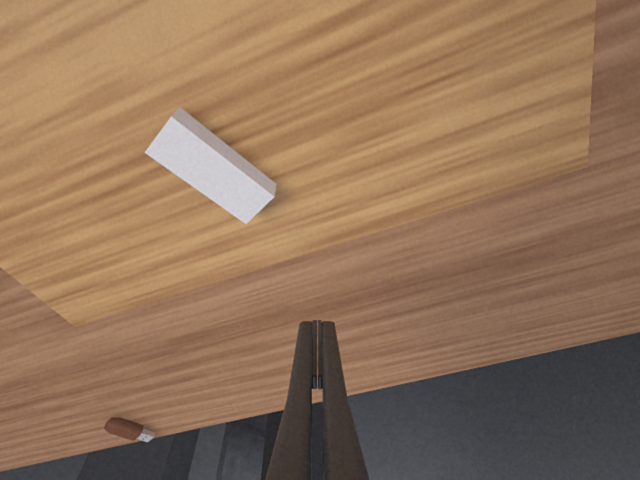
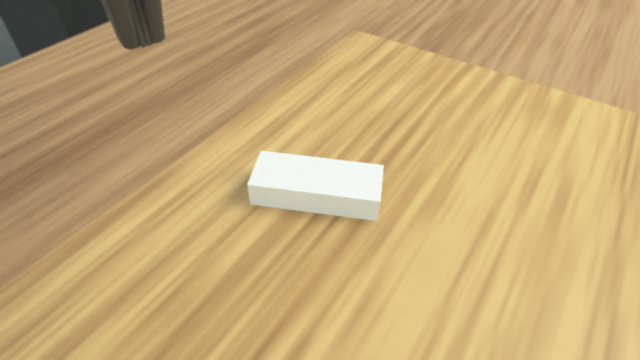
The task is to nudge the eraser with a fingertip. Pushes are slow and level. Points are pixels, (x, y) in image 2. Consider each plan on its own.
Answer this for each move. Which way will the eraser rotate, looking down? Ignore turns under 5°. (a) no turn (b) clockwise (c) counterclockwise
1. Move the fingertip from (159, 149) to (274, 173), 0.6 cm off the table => a
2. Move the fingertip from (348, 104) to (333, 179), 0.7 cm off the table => b
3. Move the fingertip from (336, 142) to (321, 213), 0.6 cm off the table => b
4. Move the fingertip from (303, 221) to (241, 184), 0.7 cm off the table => b
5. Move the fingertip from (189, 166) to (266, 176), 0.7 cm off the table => a
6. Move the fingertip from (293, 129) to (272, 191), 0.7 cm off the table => c
